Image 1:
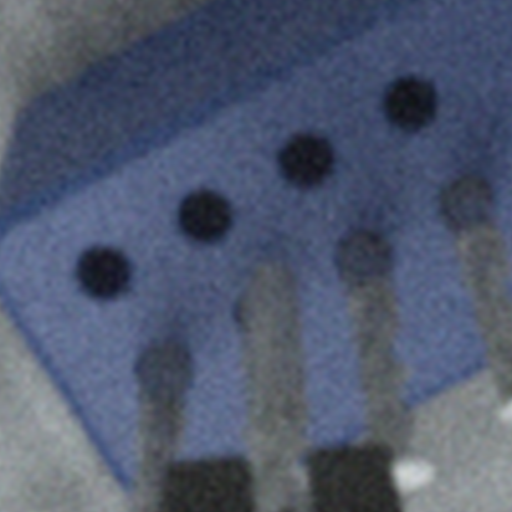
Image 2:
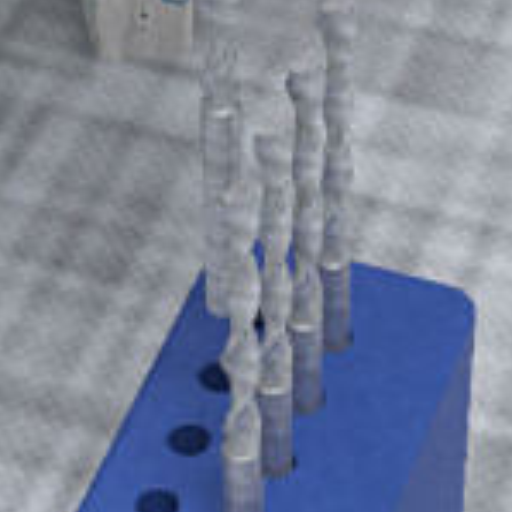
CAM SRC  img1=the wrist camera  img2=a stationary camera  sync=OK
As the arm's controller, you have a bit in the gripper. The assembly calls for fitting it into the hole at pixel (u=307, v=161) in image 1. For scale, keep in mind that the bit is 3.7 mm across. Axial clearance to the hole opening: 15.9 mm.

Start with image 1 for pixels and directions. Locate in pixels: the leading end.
(272, 286)
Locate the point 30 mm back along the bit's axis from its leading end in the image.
(280, 438)
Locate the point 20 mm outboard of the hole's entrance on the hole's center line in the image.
(317, 237)
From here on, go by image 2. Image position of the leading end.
(225, 305)
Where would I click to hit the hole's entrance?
(220, 375)
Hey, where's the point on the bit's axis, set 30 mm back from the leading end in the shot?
(220, 72)
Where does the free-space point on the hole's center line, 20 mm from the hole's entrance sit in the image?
(217, 234)
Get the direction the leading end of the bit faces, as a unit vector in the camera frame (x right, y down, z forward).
[0.04, 0.73, 0.68]
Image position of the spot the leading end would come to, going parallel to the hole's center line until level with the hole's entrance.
(227, 416)
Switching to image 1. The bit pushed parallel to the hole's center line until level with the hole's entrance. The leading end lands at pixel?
(267, 222)
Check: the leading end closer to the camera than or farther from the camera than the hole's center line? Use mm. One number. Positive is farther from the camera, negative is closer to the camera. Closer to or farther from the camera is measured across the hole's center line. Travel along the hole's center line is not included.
4
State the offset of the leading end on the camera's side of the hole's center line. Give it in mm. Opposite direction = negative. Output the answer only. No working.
-4
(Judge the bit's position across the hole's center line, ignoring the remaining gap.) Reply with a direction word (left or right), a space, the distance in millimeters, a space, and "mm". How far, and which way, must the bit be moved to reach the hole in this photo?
right 3 mm
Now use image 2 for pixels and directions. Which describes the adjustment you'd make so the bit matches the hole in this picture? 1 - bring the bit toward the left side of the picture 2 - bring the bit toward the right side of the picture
1
